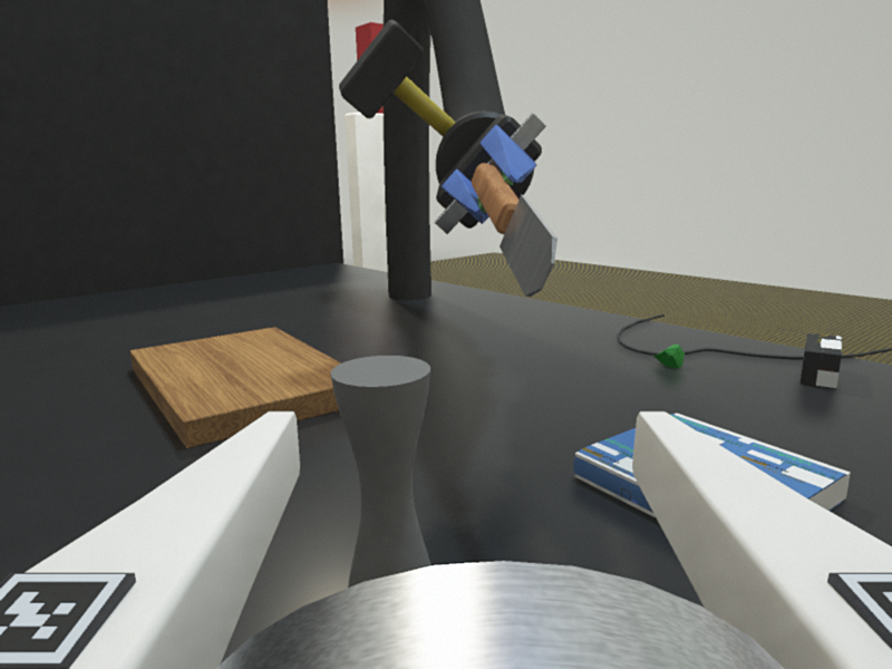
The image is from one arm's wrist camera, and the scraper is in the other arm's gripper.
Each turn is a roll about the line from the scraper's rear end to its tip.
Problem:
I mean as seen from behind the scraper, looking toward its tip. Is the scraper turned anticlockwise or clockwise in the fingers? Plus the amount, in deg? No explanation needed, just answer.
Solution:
23° clockwise
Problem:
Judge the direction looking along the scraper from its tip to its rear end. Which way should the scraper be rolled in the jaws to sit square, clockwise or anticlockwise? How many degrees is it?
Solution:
23° clockwise
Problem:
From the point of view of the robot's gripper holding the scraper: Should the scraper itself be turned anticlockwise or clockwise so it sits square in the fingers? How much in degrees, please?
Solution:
23° anticlockwise
